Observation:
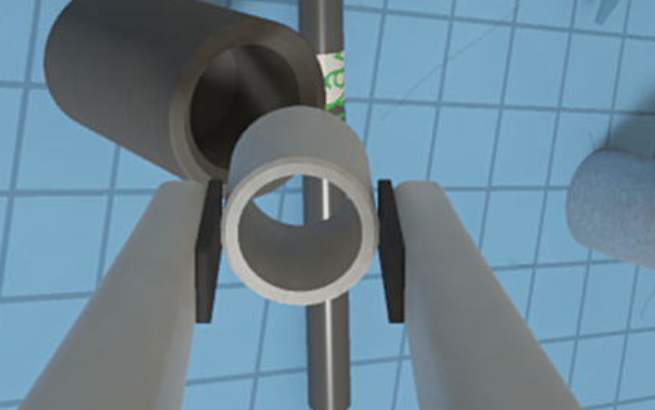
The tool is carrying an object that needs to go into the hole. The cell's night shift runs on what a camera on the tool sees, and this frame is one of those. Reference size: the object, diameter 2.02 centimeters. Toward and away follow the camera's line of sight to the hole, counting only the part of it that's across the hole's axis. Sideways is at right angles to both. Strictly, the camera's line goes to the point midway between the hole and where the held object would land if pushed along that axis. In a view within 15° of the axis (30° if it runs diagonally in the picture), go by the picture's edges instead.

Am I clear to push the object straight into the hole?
No. Tilt the object's tail end 18° up in the image and 29° farther from the camera, pivoting on its leading end. Move the object 5.9 mm up in the image. Then guide it straight in.
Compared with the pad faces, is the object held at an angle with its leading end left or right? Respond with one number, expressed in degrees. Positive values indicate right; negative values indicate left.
0
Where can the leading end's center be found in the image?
[300, 173]
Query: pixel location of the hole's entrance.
[252, 110]
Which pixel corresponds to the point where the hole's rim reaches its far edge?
[300, 131]
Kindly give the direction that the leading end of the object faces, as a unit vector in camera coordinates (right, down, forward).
[0.00, -0.20, 0.98]
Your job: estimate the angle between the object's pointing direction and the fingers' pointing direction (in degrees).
0°
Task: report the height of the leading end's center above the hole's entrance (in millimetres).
17.2 mm
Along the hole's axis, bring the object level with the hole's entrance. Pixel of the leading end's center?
[238, 145]
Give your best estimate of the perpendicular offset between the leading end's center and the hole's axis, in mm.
5.9 mm
